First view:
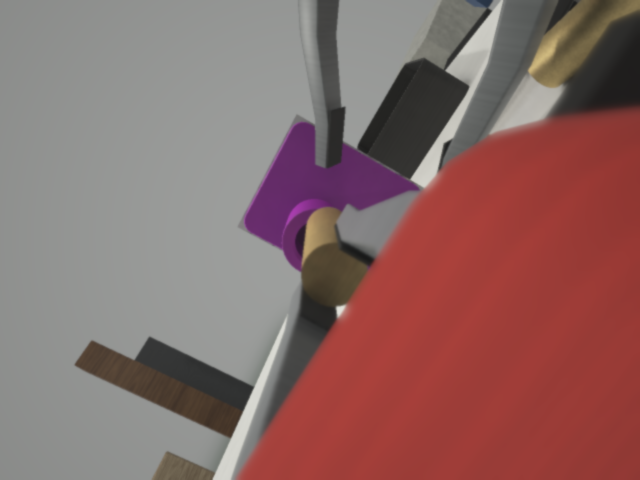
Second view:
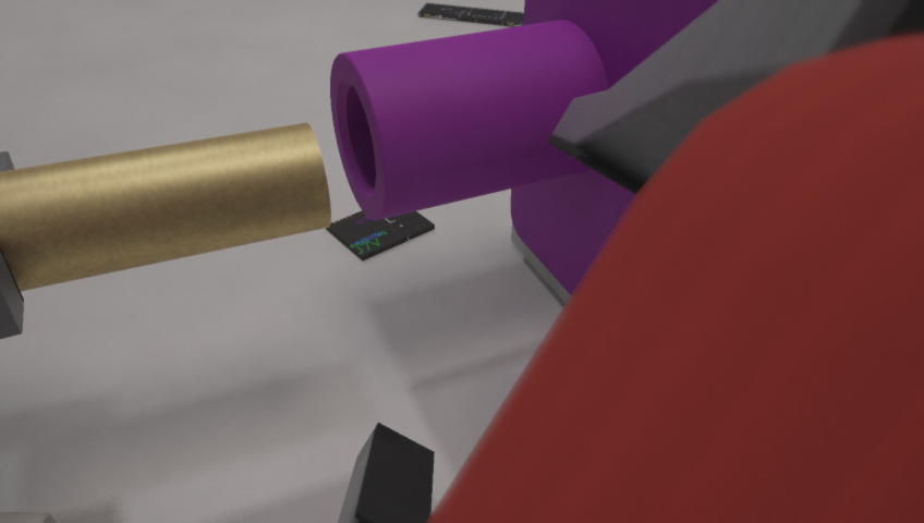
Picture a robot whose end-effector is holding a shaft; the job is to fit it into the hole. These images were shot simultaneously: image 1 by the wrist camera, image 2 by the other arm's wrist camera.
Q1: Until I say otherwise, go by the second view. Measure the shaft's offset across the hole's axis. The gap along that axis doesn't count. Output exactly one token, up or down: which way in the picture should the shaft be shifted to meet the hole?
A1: up

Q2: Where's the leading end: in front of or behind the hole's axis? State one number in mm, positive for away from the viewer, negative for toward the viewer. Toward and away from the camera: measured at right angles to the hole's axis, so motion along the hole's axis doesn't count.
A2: -11

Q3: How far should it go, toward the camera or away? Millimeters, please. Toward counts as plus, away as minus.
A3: -11 mm

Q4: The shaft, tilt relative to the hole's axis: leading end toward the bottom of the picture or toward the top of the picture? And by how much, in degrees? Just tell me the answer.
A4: down, 1.2°

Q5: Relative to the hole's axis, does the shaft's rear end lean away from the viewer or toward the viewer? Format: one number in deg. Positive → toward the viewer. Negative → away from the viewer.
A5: -2.1
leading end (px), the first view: (328, 228)
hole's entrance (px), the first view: (316, 242)
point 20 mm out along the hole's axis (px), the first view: (316, 249)
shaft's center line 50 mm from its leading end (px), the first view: (331, 250)
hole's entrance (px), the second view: (355, 139)
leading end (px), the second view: (316, 175)
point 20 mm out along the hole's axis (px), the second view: (275, 154)
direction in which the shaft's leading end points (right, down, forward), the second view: [0.92, -0.22, 0.32]
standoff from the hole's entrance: 14 mm
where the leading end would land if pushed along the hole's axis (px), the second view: (372, 164)
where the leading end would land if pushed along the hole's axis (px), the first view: (326, 224)

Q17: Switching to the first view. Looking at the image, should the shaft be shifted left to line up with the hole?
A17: Yes

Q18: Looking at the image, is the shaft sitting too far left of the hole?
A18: No
